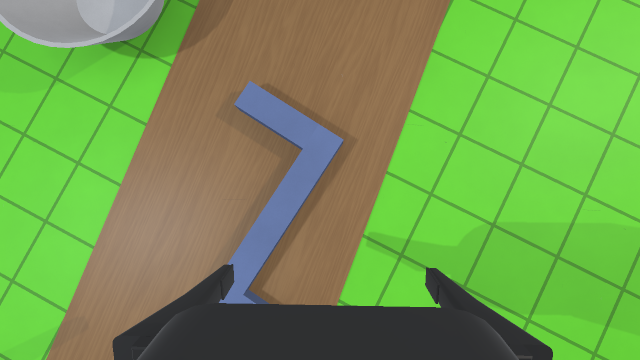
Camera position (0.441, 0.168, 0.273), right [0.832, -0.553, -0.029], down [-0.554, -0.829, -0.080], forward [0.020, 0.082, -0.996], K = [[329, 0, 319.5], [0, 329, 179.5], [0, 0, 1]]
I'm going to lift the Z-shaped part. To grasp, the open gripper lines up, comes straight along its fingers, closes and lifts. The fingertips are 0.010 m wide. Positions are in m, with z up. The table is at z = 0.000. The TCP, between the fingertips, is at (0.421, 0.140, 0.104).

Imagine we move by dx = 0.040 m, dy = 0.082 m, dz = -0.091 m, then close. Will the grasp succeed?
Yes

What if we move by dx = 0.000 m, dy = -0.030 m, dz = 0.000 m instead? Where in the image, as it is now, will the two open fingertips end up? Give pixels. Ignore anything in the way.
(264, 323) and (459, 327)

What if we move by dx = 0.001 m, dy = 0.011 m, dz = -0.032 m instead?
(240, 247) and (400, 249)

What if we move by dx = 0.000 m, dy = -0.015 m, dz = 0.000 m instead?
(249, 298) and (442, 301)

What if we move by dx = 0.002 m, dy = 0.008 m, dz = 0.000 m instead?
(228, 257) and (418, 260)

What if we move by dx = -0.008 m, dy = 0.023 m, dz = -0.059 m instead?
(231, 234) and (371, 236)

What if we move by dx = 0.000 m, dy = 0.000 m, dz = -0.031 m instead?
(249, 262) and (410, 265)

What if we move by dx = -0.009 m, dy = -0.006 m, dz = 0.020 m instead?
(210, 305) and (429, 309)

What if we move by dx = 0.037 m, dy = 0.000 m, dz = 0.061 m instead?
(275, 247) and (578, 251)
